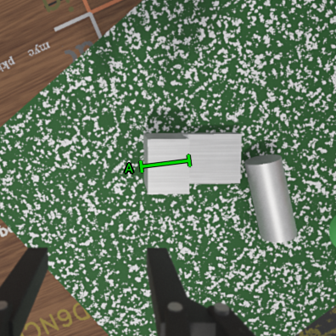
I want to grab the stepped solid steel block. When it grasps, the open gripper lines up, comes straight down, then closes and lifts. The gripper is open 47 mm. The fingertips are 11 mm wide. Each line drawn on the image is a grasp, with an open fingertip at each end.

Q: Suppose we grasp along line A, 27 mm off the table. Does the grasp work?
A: Yes.
